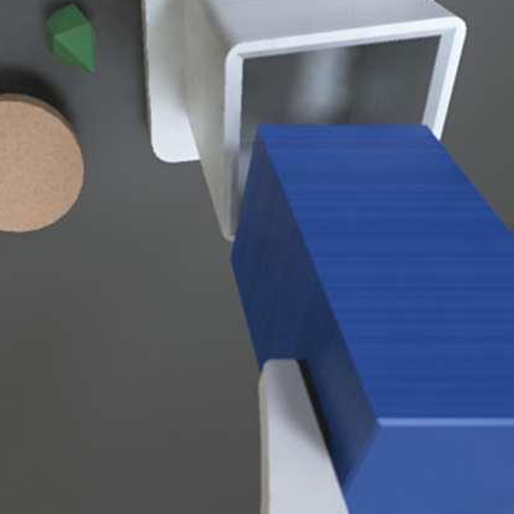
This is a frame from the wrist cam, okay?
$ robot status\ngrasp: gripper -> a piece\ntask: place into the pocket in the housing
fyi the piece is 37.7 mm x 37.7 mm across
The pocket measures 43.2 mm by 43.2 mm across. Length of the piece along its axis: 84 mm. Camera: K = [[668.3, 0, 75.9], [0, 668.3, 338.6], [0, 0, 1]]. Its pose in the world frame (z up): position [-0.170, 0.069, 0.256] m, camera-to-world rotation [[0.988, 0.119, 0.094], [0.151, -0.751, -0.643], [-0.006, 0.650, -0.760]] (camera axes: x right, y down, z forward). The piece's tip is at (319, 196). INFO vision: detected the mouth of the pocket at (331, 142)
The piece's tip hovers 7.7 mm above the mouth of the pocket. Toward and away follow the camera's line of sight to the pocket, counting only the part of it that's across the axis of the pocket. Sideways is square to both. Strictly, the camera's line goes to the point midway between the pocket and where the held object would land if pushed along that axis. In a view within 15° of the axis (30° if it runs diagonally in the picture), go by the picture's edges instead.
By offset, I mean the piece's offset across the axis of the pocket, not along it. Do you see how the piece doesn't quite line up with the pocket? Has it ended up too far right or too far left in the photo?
It's ended up too far left.
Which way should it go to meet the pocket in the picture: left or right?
Right
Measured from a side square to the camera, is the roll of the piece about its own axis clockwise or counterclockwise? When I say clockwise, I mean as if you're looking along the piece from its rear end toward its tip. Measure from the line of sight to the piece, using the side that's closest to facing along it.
clockwise
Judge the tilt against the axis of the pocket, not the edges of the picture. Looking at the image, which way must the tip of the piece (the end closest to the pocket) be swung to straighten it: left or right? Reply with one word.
left
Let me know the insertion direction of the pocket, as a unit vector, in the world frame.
[0.00, 0.00, -1.00]
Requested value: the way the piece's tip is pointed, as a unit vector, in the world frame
[-0.02, 0.07, -1.00]
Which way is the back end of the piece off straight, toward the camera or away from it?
Away from the camera, by 3°.
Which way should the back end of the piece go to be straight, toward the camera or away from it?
Toward the camera, by 3°.
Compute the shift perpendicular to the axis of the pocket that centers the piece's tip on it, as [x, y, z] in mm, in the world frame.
[0.8, 10.7, 0.0]
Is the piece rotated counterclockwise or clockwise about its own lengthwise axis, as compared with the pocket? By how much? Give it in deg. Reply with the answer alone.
clockwise, 7°
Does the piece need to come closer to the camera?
Yes.
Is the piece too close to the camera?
No.
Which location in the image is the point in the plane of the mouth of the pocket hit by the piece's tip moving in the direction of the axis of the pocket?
(311, 181)
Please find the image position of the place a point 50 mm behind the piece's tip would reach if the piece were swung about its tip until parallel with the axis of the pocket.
(392, 327)
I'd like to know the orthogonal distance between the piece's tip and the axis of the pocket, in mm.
10.7 mm
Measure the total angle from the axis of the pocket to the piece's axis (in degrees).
4°
